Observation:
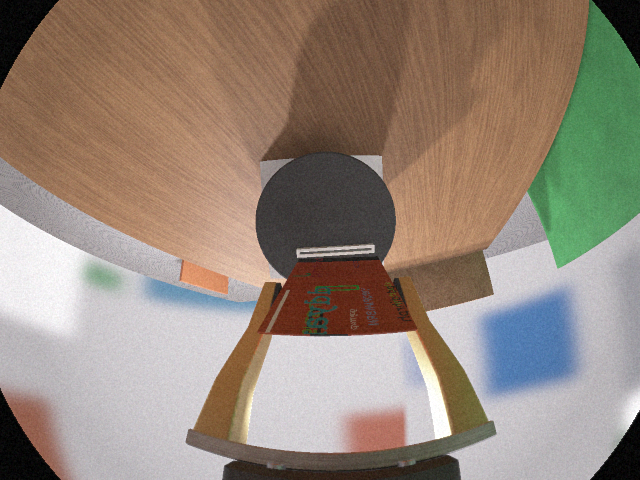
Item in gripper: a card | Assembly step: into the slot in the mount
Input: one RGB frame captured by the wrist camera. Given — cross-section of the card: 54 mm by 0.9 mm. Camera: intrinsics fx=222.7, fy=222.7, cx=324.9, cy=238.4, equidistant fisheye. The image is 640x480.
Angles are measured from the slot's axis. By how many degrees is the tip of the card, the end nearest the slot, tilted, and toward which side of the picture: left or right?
5.7° to the right
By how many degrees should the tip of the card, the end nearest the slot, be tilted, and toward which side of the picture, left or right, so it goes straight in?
5.7° to the left
